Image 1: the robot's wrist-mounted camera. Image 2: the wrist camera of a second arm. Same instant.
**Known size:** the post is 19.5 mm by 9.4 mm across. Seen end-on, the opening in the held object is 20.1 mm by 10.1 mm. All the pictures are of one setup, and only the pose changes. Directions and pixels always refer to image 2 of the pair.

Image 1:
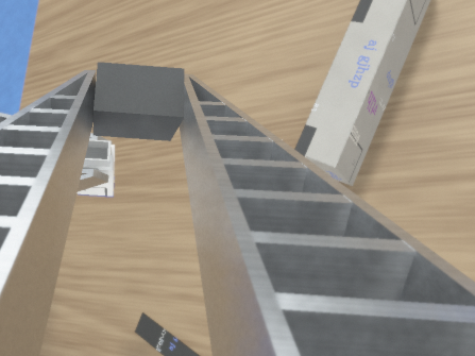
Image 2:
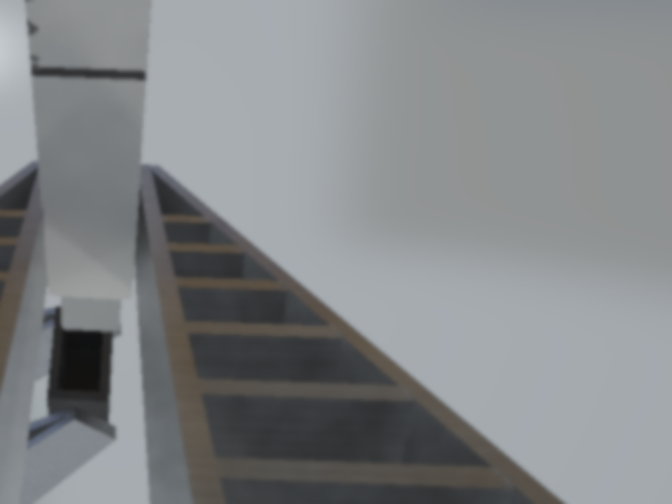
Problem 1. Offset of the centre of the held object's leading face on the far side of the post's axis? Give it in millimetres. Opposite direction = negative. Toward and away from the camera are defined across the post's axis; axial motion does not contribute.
18
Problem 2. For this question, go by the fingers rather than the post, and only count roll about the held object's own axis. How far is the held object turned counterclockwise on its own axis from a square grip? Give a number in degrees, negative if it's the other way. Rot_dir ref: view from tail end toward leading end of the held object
0
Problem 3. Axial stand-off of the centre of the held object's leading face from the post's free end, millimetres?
59 mm

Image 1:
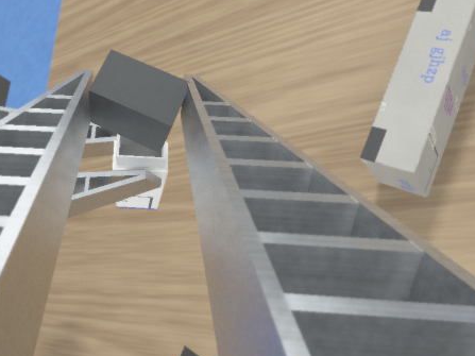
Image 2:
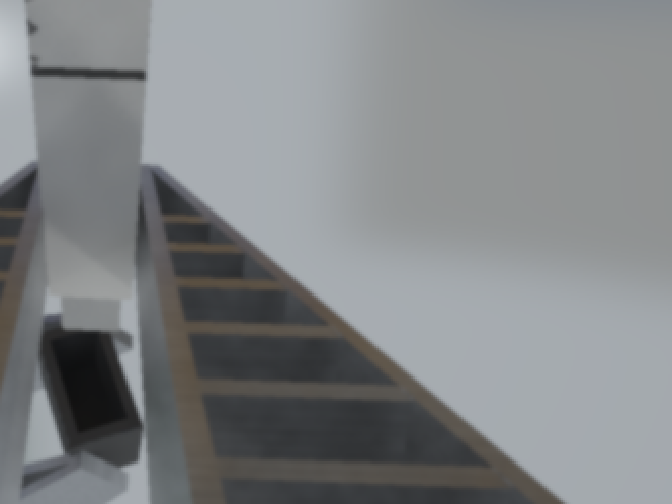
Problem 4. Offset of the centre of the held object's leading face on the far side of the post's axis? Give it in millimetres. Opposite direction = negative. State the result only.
-3
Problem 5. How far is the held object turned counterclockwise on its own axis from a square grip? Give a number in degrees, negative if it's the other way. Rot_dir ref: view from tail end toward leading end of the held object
-21
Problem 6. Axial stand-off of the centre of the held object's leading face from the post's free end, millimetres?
30 mm

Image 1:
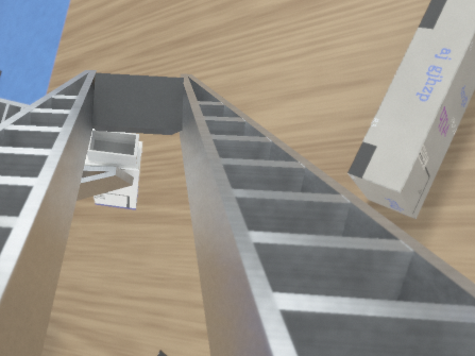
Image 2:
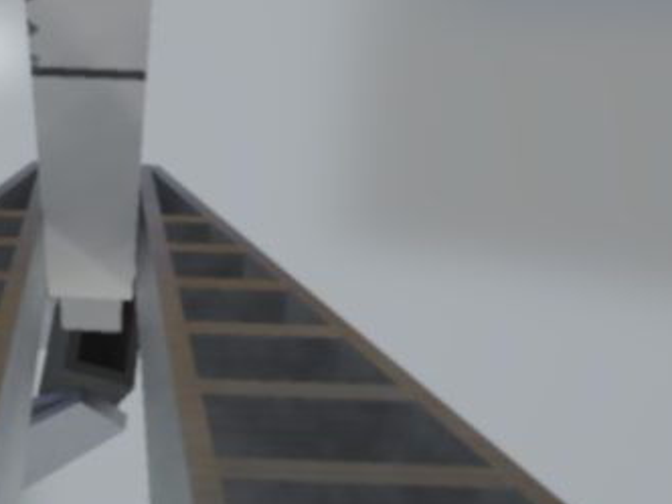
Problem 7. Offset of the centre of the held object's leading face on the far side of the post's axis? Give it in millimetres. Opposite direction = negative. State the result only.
8
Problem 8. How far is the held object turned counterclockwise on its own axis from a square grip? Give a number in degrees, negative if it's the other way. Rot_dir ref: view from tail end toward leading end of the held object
0
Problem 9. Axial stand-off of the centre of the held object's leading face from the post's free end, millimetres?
27 mm

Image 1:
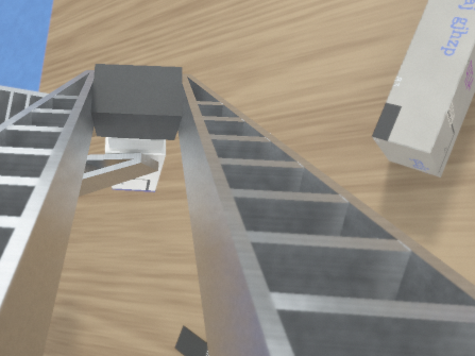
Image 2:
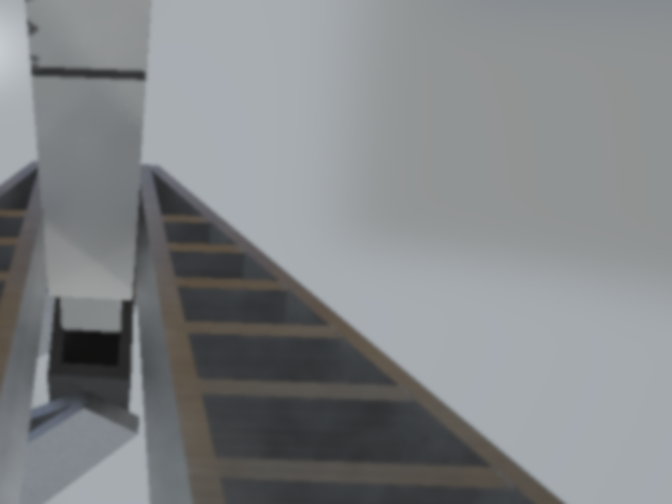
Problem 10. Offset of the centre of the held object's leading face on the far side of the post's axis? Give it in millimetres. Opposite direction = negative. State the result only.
0
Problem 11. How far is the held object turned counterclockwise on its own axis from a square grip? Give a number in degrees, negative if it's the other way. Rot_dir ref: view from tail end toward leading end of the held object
0
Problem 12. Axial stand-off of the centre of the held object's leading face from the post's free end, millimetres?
11 mm

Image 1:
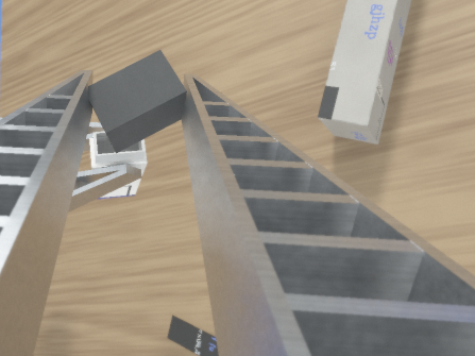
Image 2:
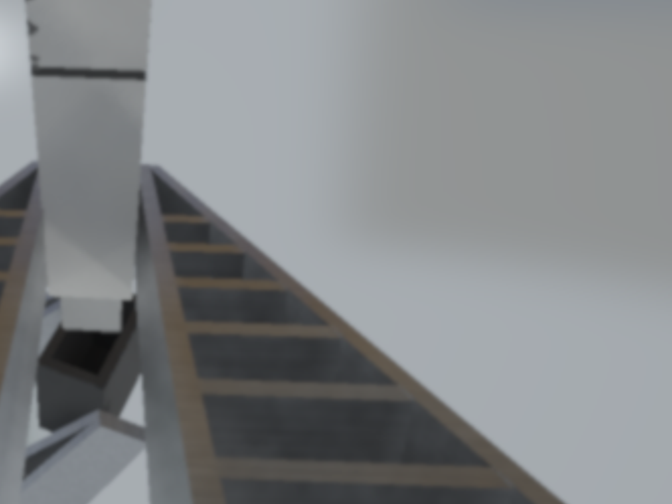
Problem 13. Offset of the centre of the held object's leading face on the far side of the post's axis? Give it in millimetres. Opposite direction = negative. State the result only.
6
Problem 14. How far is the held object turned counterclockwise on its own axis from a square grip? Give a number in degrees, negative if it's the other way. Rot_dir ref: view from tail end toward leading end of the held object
30
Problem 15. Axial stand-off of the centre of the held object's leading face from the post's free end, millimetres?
27 mm

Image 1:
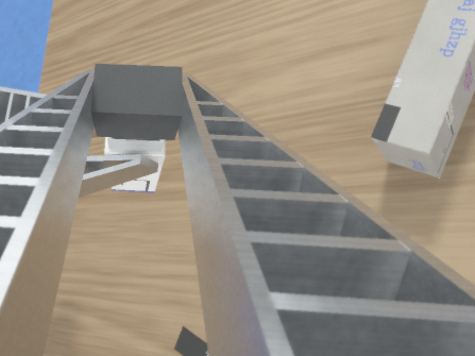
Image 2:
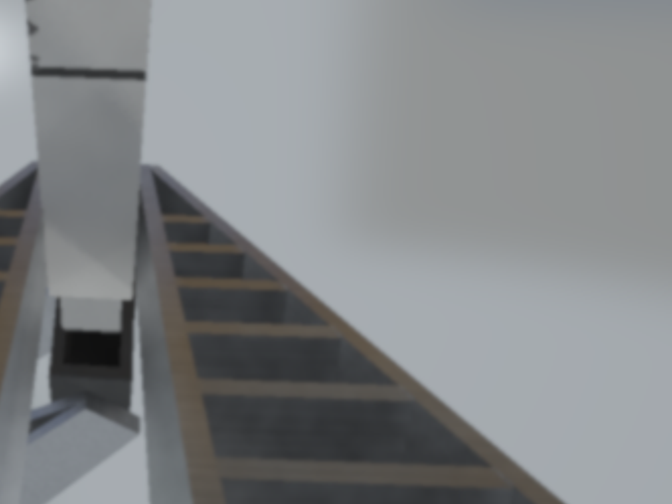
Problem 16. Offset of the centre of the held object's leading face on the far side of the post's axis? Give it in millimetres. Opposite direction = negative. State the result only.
0
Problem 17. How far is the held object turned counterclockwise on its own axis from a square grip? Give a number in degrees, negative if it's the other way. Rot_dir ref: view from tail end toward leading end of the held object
0
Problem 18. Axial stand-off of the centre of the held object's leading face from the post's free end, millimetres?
12 mm
